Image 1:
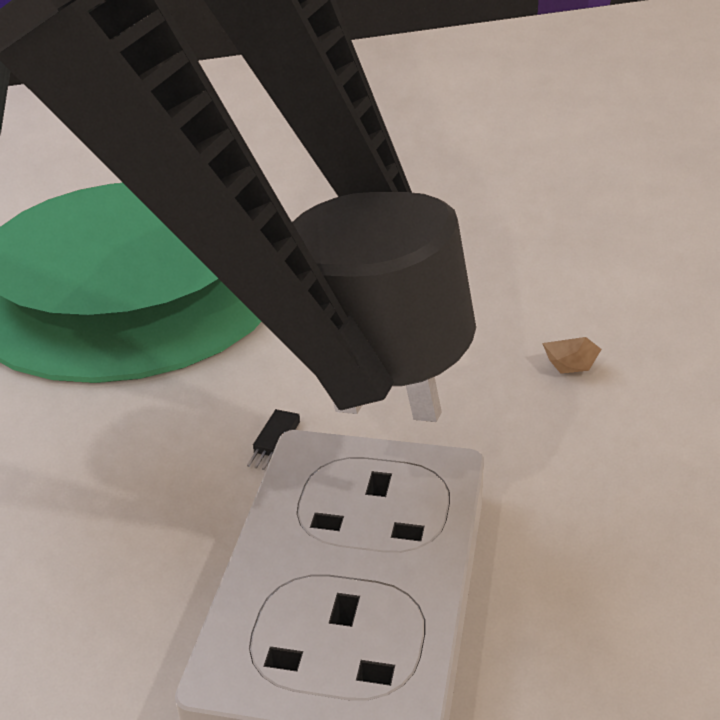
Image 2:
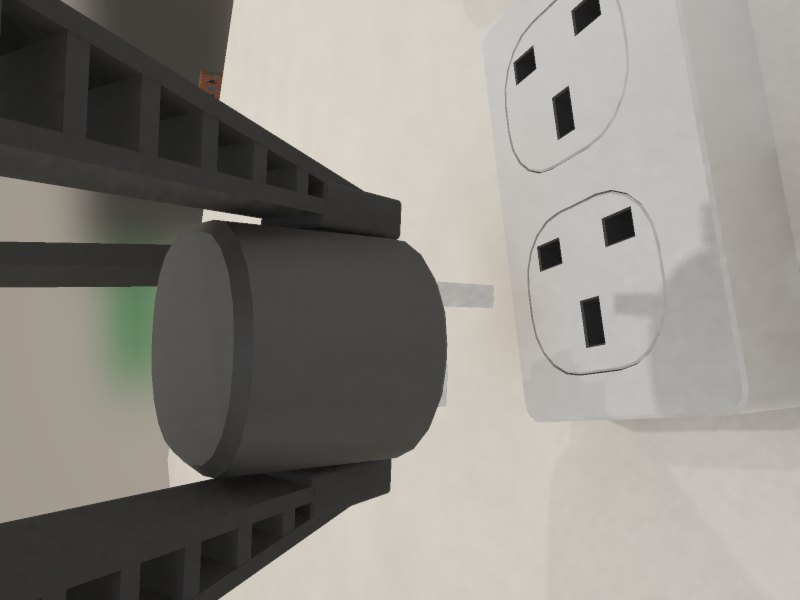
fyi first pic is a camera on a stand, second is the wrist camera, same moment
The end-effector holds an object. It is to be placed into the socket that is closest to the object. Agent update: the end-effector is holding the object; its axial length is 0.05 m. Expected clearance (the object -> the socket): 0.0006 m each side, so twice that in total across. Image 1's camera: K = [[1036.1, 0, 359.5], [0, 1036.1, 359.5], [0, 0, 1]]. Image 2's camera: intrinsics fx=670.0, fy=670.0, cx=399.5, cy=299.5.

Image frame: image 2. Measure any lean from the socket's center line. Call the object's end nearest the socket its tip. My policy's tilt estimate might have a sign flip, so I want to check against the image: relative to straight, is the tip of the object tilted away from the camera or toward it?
The tip is tilted away from the camera.

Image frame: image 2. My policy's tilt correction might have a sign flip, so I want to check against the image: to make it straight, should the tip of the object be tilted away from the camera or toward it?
The tip should be tilted toward the camera.

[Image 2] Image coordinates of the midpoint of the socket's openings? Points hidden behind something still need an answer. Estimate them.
(587, 286)

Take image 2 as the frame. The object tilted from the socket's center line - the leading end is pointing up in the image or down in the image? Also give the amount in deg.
Down, 3°

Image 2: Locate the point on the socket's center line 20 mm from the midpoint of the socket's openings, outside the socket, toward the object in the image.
(506, 287)

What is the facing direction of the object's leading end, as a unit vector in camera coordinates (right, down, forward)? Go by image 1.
[0.20, 0.80, 0.56]

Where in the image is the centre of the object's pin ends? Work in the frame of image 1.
(401, 390)

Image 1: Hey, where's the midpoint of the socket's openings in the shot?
(373, 502)

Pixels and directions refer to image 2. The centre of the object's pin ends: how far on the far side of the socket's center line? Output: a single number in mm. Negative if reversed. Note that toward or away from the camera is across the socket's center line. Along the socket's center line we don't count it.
4.6

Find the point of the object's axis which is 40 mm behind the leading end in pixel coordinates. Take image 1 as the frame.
(371, 260)

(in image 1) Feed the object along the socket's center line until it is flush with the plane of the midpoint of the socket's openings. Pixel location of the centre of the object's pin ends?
(401, 480)

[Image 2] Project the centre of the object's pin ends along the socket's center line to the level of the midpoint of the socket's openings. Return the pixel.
(574, 338)

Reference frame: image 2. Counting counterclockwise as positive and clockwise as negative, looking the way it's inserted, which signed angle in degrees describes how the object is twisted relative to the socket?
-11°

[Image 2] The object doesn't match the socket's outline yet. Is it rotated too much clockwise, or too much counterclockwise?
It's rotated too much clockwise.

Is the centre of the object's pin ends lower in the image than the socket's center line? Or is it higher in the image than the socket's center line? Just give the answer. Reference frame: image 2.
Lower

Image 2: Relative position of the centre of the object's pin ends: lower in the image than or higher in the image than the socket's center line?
Lower

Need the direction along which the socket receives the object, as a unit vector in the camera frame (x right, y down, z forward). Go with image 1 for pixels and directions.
[0.03, 0.81, 0.58]

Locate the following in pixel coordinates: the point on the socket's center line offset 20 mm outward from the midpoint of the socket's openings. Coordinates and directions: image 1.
(372, 446)

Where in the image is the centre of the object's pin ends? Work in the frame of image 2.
(443, 345)
